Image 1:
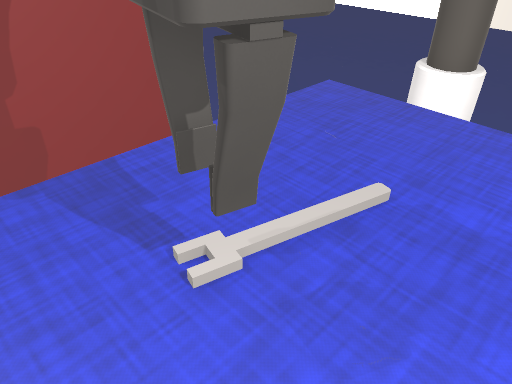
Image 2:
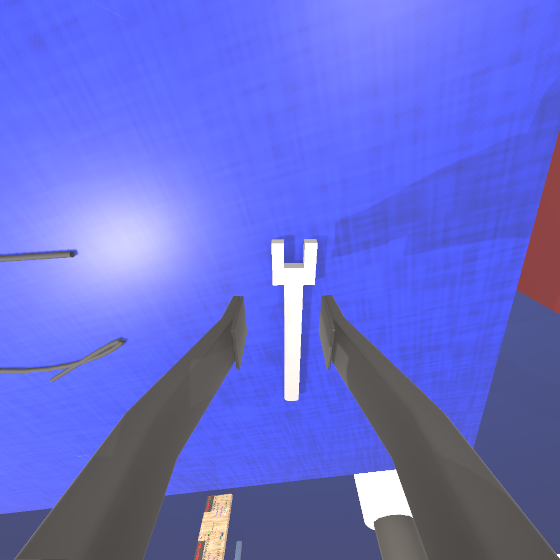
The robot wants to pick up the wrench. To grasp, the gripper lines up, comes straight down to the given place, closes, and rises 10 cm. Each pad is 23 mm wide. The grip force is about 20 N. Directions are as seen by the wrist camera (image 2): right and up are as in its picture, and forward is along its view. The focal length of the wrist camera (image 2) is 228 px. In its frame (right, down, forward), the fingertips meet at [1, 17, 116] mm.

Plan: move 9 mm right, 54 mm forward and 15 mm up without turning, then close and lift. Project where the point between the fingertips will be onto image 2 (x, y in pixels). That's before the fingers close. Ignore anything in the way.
[293, 283]

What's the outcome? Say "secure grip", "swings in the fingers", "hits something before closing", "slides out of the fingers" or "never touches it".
secure grip

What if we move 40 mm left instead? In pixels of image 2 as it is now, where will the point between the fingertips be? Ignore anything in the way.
[204, 314]

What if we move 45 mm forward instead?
[281, 304]

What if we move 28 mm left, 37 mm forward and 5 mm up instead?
[240, 298]

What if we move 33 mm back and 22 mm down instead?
[283, 388]
